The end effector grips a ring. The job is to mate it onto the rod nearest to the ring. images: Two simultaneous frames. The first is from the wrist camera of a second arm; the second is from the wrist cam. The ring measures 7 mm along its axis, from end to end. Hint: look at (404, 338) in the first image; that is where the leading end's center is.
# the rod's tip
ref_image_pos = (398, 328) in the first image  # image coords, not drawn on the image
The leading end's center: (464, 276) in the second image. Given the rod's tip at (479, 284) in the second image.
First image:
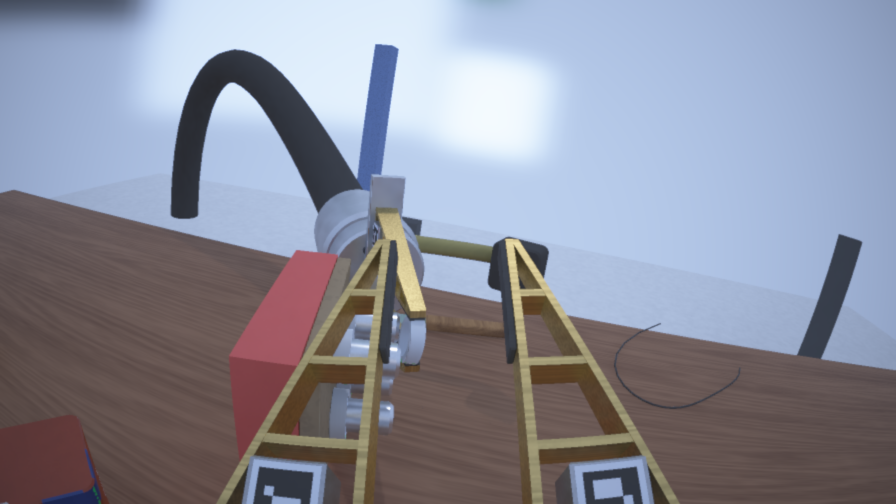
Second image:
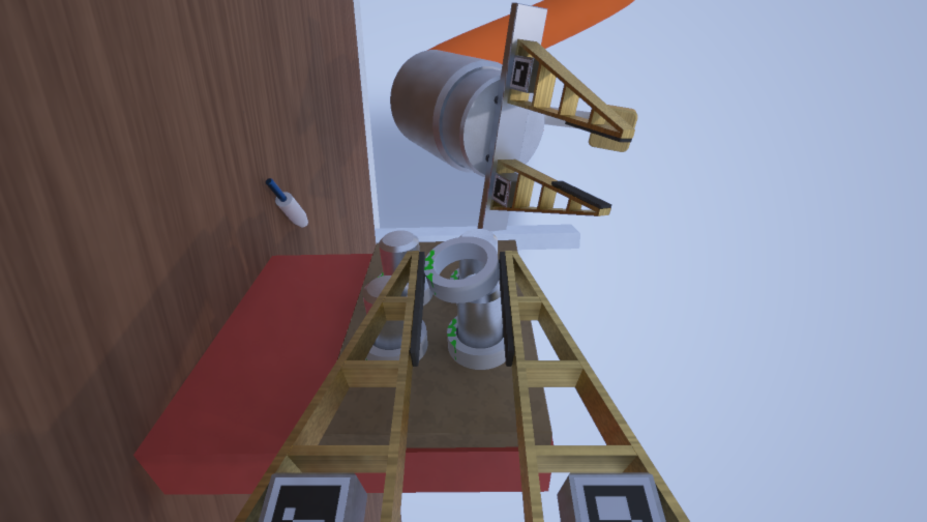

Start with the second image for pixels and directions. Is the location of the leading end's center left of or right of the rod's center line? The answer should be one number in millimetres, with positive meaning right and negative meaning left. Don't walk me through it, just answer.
-5
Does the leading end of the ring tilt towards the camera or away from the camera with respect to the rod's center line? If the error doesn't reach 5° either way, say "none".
Away
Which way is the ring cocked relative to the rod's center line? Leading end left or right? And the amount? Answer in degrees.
7.9° right
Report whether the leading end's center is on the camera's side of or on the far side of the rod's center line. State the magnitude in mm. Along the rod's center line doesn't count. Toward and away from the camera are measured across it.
0 mm
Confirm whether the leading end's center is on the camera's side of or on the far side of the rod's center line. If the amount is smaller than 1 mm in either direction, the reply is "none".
none
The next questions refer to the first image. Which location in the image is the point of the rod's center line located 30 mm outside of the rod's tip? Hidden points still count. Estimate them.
(459, 334)
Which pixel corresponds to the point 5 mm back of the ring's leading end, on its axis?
(413, 340)
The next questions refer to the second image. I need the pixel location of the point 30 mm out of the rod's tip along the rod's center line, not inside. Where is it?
(479, 201)
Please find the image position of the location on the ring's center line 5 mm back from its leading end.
(461, 265)
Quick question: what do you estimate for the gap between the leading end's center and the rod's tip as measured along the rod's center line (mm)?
3
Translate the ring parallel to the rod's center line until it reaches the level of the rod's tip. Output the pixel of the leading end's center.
(464, 284)
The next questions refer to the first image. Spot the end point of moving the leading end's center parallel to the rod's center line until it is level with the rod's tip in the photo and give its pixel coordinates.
(397, 338)
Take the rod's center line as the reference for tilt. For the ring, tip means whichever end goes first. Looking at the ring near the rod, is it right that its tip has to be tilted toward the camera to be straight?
No
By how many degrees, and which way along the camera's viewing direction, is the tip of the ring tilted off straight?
10.7° toward the camera
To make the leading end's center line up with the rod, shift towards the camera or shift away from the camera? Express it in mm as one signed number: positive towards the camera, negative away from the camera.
2
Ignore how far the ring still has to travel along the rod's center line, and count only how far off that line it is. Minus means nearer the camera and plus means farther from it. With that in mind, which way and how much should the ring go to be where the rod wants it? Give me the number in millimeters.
-2 mm
